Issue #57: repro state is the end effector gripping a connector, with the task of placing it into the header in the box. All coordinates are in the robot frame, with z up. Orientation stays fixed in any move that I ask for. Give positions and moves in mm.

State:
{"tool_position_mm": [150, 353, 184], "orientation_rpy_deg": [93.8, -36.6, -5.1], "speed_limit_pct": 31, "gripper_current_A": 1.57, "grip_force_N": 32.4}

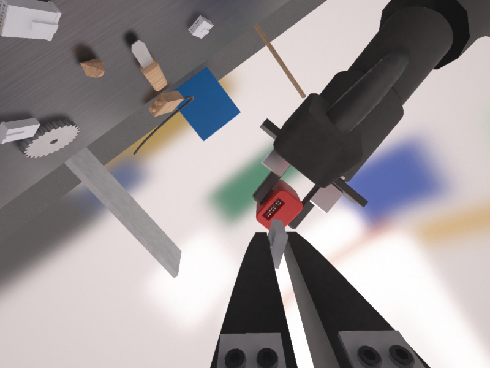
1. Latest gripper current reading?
1.57 A
